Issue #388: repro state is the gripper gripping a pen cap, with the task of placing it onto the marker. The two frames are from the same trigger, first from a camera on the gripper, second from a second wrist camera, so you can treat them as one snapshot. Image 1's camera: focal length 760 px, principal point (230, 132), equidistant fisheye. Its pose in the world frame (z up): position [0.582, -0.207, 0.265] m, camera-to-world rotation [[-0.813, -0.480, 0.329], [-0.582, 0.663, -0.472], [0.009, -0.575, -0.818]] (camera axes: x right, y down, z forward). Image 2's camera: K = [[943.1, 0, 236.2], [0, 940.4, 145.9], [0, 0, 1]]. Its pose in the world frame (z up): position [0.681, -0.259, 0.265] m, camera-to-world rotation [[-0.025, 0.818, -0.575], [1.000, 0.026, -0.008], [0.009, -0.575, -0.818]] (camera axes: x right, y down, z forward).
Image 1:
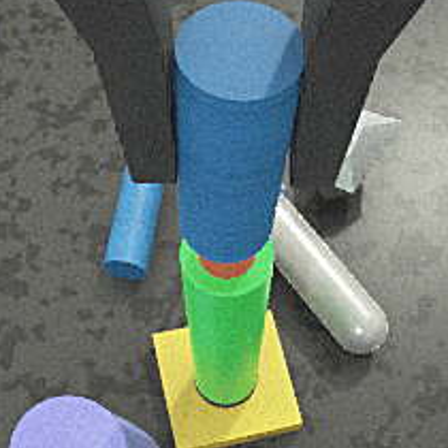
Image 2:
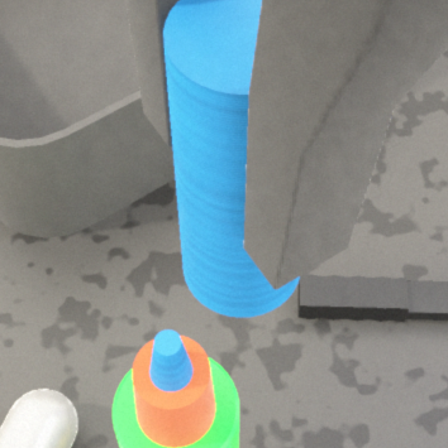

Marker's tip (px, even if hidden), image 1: (227, 190)
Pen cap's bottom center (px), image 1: (226, 221)
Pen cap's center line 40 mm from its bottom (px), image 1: (238, 78)
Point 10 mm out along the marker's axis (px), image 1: (227, 163)
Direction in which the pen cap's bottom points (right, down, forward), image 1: [-0.04, 0.56, 0.83]
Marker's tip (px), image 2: (167, 342)
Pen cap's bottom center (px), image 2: (242, 265)
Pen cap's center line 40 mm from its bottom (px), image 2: (244, 73)
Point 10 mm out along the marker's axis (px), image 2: (163, 312)
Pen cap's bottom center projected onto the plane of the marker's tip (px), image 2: (241, 299)
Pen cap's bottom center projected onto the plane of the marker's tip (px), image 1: (225, 248)

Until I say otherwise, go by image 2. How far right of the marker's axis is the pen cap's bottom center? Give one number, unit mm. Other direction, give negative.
11.0

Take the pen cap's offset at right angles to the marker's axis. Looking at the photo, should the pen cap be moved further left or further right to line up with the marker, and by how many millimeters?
Further left, 11.0 mm

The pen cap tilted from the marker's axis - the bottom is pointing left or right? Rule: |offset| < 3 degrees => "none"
none

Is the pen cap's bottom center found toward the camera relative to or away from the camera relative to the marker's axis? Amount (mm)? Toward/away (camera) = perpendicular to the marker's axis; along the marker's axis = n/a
Away, 6.2 mm

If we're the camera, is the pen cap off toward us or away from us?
away from us

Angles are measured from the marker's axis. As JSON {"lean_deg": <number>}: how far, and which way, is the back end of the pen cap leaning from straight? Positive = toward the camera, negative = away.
{"lean_deg": -2}

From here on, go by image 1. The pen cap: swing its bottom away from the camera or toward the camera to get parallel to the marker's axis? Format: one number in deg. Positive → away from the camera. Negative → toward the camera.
-1

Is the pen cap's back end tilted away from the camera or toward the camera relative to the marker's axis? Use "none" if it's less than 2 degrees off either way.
none
